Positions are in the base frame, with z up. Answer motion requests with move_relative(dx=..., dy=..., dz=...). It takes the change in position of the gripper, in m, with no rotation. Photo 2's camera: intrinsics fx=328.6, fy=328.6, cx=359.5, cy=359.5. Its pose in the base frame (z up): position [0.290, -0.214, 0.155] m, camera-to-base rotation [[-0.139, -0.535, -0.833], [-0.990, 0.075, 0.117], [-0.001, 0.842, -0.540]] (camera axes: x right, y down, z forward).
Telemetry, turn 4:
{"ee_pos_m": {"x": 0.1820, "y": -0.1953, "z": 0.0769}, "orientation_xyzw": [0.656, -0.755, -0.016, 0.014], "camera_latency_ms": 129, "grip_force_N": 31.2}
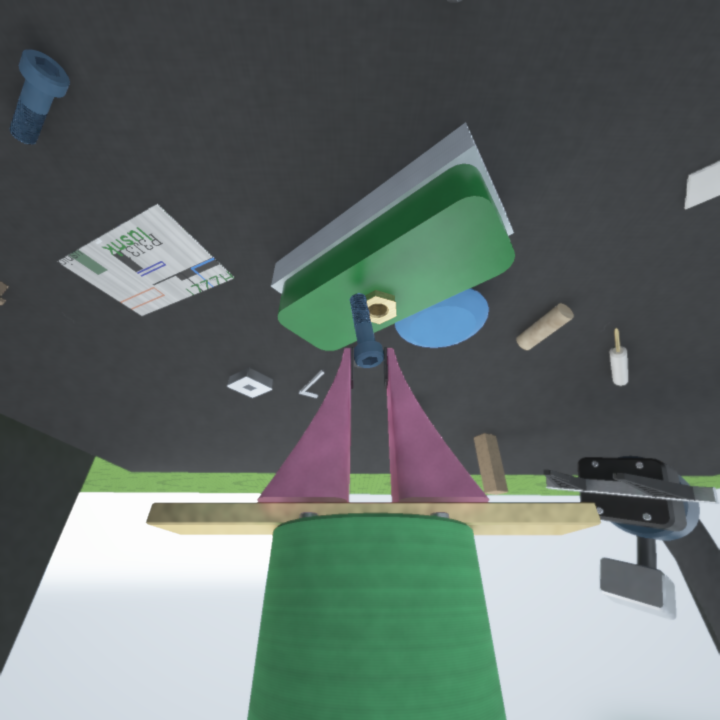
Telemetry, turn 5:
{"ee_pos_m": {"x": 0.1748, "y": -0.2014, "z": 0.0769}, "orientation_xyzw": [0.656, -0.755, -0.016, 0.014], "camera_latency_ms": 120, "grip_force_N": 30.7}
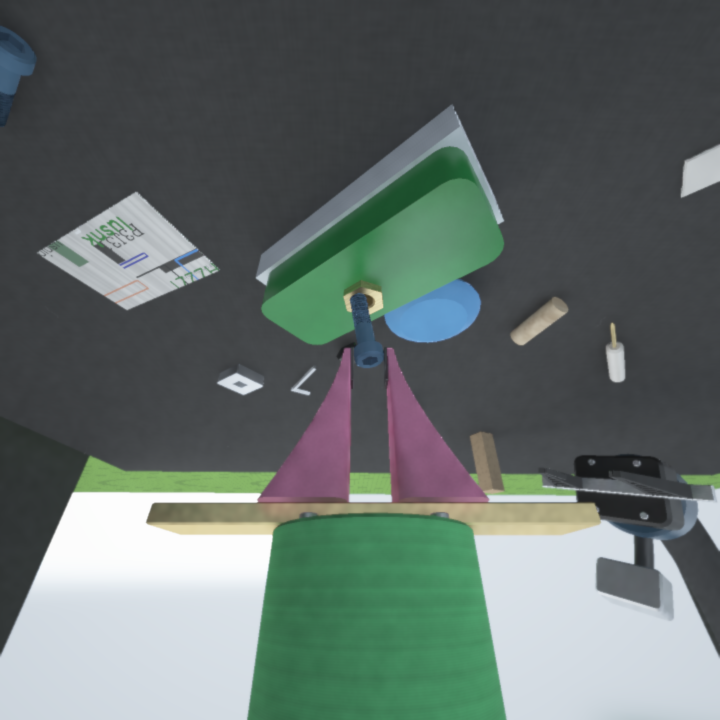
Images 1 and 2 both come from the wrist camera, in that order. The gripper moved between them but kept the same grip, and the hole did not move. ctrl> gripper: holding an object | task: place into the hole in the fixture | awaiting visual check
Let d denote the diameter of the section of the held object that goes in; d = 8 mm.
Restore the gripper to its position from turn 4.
move_relative(dx=0.0072, dy=0.0061, dz=0.0000)

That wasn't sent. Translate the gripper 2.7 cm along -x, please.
move_relative(dx=-0.0270, dy=0.0000, dz=0.0000)

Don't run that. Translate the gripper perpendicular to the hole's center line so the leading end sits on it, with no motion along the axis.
move_relative(dx=-0.0046, dy=-0.0022, dz=0.0000)

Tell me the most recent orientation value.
[0.656, -0.755, -0.016, 0.014]
